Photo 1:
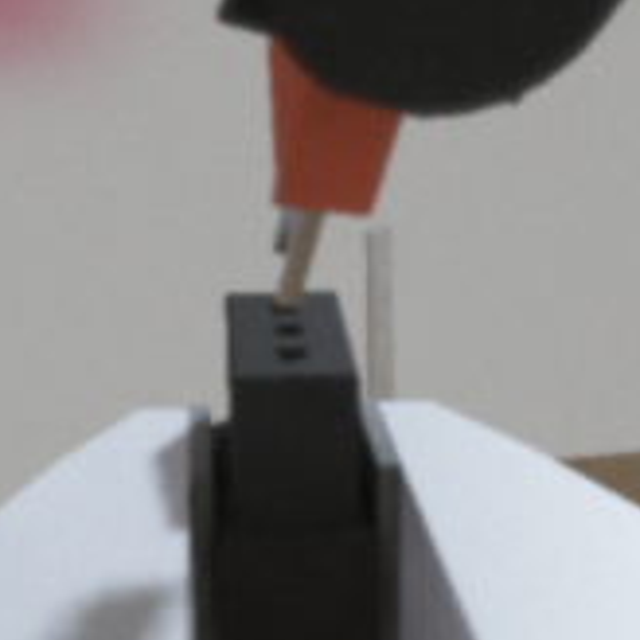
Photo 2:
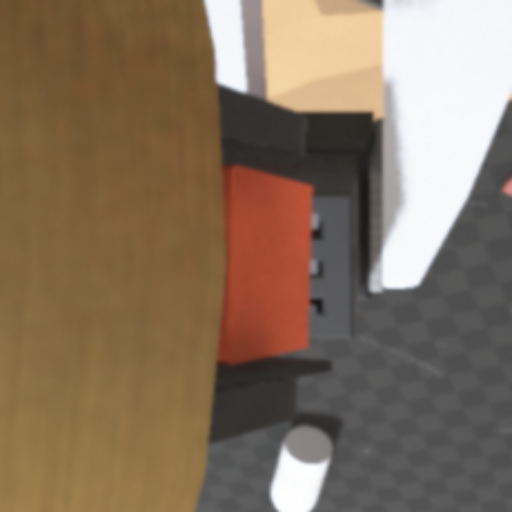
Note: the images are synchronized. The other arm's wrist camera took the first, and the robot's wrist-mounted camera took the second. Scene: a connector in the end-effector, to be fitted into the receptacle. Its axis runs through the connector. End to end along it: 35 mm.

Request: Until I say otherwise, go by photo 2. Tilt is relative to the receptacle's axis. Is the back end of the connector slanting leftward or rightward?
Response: It slants leftward.
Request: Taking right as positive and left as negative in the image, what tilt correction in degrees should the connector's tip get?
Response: -15°
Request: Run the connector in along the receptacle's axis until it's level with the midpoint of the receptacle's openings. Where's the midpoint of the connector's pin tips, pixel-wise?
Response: [316, 235]
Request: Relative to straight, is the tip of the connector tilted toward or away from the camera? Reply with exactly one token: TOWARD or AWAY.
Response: AWAY
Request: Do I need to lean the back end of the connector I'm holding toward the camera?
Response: No.
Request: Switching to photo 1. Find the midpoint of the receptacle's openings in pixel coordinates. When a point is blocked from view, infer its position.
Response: [287, 330]
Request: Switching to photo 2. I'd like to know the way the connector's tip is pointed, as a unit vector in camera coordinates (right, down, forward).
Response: [0.28, -0.01, 0.96]
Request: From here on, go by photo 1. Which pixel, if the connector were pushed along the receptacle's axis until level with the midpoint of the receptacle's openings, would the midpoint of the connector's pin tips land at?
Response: [285, 350]
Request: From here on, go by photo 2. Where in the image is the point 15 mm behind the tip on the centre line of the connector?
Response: [269, 265]
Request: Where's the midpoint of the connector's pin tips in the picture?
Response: [310, 267]
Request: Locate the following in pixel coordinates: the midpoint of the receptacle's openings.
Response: [313, 268]
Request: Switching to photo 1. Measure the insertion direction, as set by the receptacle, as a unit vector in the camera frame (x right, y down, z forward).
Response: [0.03, 0.91, 0.41]
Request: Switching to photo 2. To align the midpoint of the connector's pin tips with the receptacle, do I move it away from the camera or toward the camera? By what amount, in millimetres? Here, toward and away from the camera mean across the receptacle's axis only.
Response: 4.4 mm away
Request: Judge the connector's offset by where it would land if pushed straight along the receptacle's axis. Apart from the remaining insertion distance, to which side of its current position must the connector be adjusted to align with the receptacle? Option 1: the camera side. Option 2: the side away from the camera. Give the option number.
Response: 2
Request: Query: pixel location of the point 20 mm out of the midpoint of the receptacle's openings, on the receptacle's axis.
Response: [297, 358]
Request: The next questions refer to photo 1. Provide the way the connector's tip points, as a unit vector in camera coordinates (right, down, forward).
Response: [-0.15, 0.61, 0.78]
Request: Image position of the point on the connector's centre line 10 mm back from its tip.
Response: [312, 141]
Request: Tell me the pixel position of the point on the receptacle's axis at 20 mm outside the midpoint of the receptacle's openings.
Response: [284, 68]
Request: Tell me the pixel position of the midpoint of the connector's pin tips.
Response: [284, 247]
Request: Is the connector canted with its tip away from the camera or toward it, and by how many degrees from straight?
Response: Tip away from the camera, 27°
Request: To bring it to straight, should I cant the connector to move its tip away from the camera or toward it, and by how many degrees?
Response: Tip toward the camera, 27°
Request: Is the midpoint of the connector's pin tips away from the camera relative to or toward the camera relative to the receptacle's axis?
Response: toward
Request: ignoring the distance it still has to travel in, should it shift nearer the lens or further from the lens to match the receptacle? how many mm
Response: further from the lens, 4.4 mm
